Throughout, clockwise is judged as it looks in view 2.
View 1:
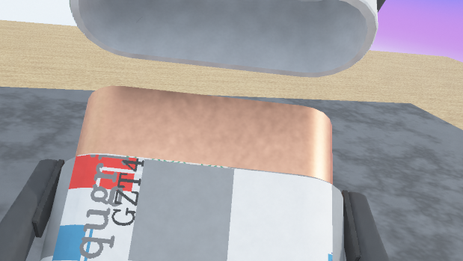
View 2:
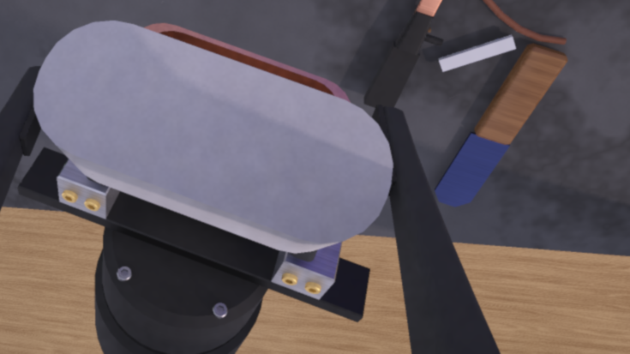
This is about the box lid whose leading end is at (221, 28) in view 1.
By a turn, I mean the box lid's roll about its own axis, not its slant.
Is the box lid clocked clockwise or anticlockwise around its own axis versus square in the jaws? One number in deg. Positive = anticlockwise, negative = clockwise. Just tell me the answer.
-14
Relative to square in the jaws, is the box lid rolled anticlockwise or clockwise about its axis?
clockwise
